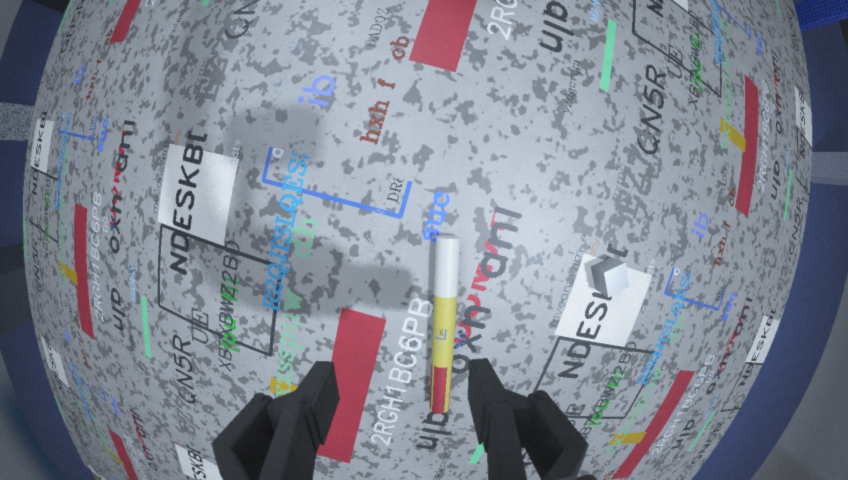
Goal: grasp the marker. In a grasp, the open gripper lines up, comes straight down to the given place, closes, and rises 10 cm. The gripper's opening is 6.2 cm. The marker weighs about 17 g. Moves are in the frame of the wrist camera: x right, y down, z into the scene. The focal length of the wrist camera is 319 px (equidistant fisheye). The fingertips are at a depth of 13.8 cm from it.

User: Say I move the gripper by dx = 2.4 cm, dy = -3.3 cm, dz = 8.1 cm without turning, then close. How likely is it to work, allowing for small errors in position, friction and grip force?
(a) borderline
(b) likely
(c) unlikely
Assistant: b

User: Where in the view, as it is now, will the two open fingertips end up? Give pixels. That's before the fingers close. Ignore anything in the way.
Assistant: (399, 289) and (487, 286)

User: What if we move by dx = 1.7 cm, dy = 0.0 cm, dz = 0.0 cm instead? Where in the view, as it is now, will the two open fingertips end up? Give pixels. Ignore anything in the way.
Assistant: (371, 383) and (503, 377)

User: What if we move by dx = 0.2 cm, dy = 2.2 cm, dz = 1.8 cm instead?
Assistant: (351, 402) and (465, 400)

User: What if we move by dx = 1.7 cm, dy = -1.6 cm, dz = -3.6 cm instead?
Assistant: (355, 386) and (529, 377)

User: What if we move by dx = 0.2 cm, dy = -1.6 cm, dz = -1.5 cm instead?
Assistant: (328, 363) and (477, 360)
